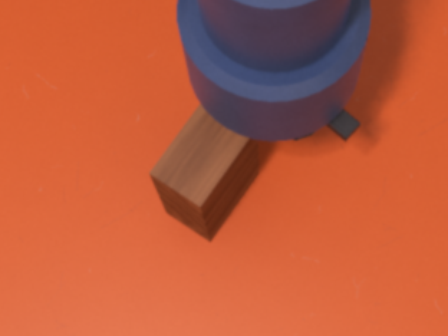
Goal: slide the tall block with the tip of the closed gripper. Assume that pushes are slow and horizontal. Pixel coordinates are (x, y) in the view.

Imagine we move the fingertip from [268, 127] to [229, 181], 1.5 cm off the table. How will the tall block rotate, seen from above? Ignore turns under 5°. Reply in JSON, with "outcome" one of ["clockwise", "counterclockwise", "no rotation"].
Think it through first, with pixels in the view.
In the view, it goes mostly down.
The center of mass is at [208, 173]. Projected to the push's height, it's at [211, 185].
The push's line passes right of the center of mass.
Pushing down, right of the center of mass, turns it clockwise.
Answer: {"outcome": "clockwise"}
